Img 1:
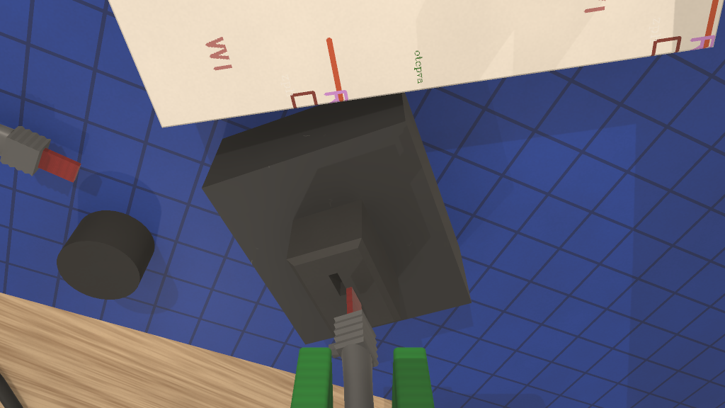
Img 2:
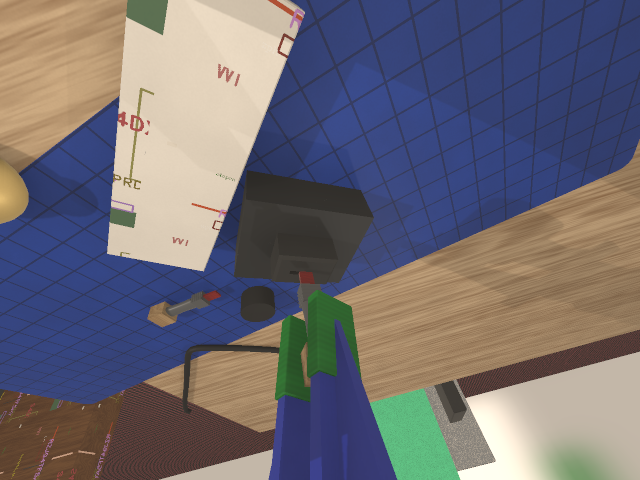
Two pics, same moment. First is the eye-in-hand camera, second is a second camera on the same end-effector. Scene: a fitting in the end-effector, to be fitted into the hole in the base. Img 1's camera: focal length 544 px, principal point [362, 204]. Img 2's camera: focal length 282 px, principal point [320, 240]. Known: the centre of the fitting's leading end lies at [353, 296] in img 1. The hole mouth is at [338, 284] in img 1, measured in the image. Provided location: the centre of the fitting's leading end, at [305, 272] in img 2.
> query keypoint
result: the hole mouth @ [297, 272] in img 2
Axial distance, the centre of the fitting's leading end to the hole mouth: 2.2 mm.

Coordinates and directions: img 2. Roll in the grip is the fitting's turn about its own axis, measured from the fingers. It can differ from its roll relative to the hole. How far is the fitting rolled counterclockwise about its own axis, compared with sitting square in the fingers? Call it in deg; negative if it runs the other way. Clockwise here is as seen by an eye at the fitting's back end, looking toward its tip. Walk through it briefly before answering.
Across its tip, its midline runs from [298, 272] to [311, 273]
Square in the fingers, that would run from [299, 270] to [310, 274]
So it's rolled about 21° counterclockwise
Answer: 21
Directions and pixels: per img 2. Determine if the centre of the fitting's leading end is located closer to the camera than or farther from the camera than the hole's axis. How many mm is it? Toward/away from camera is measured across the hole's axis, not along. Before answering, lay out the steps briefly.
Img 2: tip at [305, 272], hole at [297, 272]
Img 1: tip at [353, 296], hole at [338, 284]
Let g be the gap along the axis, d the offset away from img 2's camera, and s the offset to the right in img 2
s ≈ 4.5 mm
In img 2 it looks 0.5 mm out along the axis: 0.78 g + 0.63 d - 0.01 s = 0.5
In img 1 it looks 4.4 mm across the axis (right is positive): -0.72 d + 0.7 s = 4.4
Solving: g = 2.1 mm, d = -1.7 mm
Answer: 1.7 mm closer
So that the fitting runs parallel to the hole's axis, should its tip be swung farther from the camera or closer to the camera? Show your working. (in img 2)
If it were straight, the fitting would be seen about 51° from end-on
It's seen about 48° from end-on
Its back end leans 51 - 48 = 3° closer to the camera, so its tip points farther from the camera
Answer: closer
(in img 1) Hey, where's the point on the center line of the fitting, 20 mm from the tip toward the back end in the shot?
[356, 353]
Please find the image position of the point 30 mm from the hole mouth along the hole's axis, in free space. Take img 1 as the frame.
[334, 375]
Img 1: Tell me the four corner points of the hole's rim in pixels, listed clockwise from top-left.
[328, 275], [337, 272], [348, 293], [340, 296]
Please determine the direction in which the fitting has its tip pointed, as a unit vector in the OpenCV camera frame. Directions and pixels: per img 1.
[-0.05, -0.58, 0.81]
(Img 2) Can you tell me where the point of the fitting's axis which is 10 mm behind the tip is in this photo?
[308, 286]
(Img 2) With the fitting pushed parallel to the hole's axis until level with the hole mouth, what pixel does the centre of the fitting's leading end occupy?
[304, 269]
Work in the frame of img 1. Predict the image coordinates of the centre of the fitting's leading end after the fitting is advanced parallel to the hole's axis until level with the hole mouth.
[353, 290]
